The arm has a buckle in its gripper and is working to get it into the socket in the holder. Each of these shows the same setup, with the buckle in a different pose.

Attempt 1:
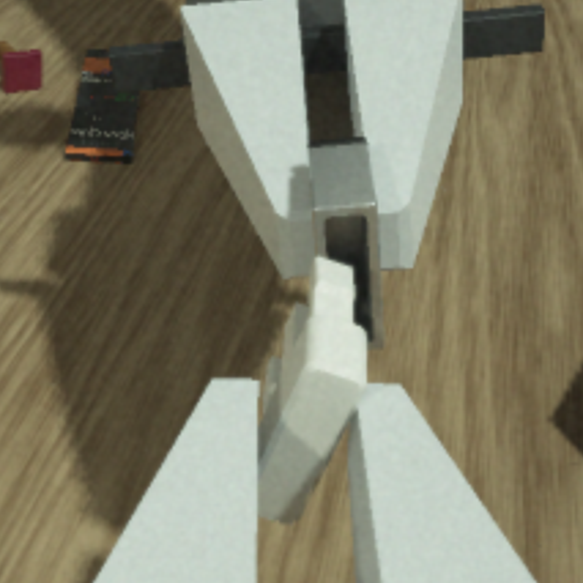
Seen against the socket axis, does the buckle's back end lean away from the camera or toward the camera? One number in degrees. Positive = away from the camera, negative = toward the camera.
-3.4
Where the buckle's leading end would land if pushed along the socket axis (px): (306, 284)
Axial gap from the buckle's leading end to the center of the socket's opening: 10.9 mm

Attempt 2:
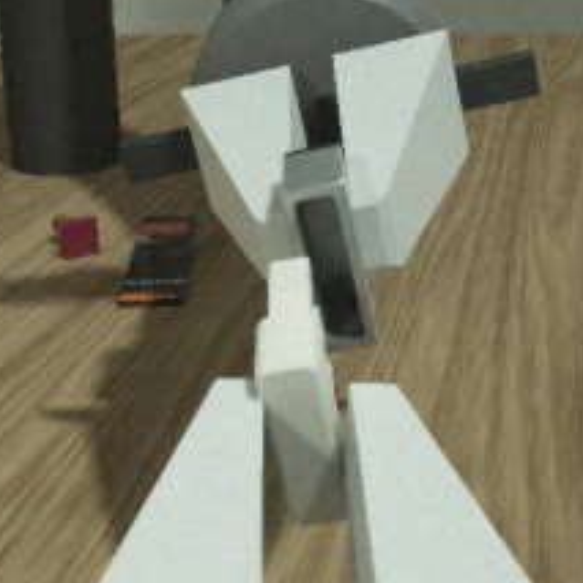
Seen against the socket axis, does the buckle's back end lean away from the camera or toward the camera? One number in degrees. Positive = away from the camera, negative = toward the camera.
8.3
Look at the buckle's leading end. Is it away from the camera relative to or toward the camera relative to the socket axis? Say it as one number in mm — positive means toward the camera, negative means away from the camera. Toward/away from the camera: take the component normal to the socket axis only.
-5.5
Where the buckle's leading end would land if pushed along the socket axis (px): (302, 299)
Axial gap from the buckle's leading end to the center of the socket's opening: 9.3 mm

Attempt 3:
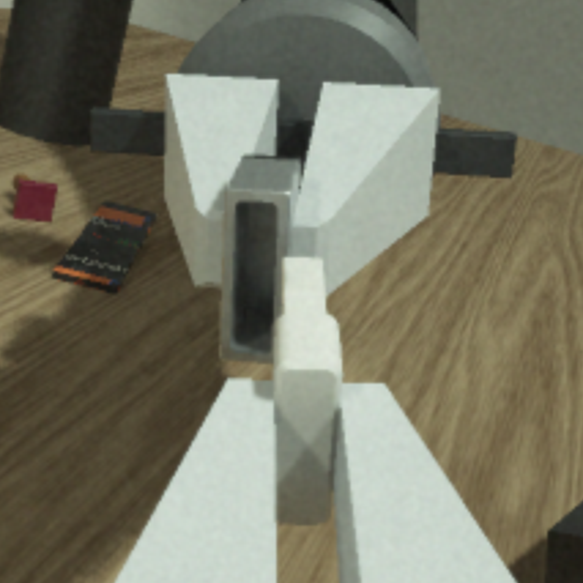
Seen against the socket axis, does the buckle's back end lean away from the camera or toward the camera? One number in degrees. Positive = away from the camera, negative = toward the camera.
10.1
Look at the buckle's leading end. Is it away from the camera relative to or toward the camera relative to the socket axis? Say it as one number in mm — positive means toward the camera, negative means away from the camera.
-3.8
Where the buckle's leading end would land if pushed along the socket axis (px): (300, 312)
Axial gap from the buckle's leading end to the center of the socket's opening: 3.6 mm

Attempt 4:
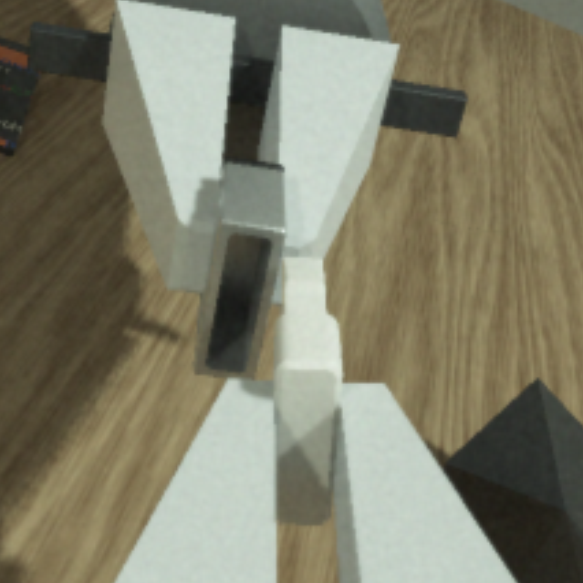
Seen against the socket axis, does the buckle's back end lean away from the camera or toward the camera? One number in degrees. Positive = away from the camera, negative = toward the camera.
0.0
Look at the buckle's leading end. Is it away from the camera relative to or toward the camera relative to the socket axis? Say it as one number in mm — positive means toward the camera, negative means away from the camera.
-2.2
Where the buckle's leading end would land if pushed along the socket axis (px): (299, 316)
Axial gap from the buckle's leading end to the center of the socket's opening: 1.1 mm

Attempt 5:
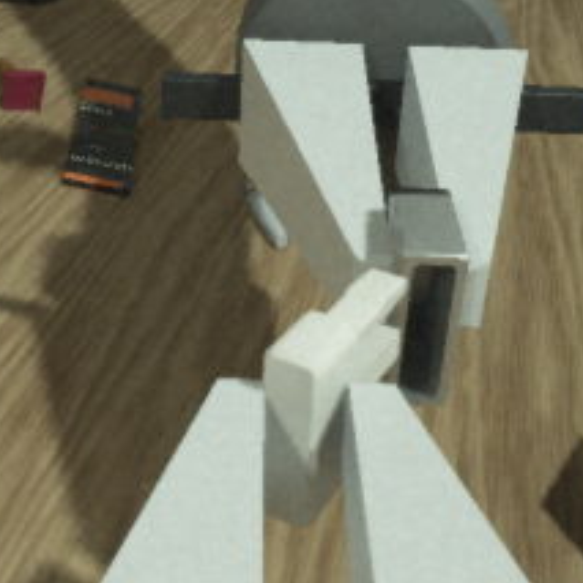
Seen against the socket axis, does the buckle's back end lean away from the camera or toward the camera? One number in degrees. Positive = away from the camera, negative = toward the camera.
-9.0
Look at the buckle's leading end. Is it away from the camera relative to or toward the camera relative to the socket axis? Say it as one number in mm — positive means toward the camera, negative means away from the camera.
4.9
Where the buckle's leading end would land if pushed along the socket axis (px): (379, 319)
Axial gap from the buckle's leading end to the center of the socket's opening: 5.5 mm

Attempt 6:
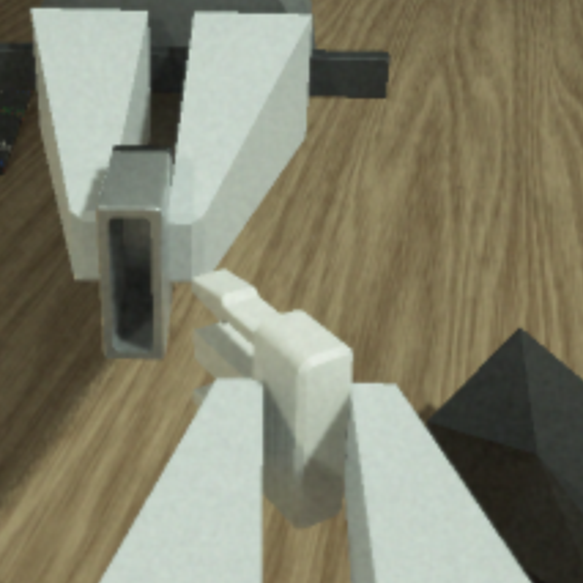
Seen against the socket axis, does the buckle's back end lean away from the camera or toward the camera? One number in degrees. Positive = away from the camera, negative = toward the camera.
-8.0
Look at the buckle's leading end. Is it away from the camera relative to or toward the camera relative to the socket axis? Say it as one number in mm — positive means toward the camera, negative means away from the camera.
-0.5
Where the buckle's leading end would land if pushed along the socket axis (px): (212, 300)
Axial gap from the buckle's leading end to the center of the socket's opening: 11.8 mm

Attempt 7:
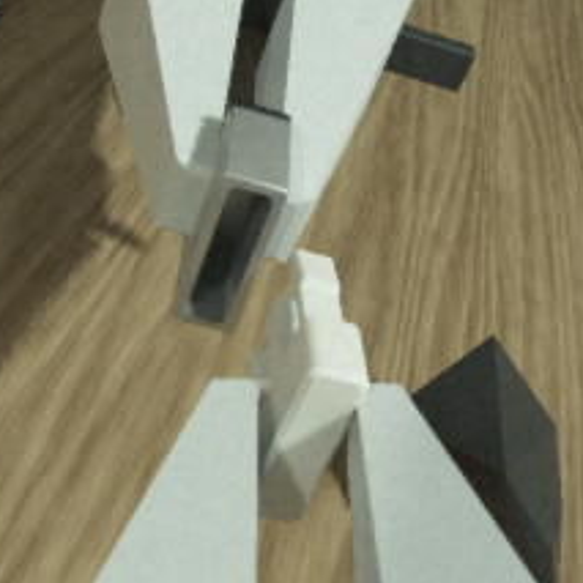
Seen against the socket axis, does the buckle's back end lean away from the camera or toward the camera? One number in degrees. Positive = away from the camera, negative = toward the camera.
-2.1
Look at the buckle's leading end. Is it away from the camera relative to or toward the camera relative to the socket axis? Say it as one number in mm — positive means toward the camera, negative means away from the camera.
-9.8
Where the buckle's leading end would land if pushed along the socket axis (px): (289, 306)
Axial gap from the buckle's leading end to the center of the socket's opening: 1.1 mm
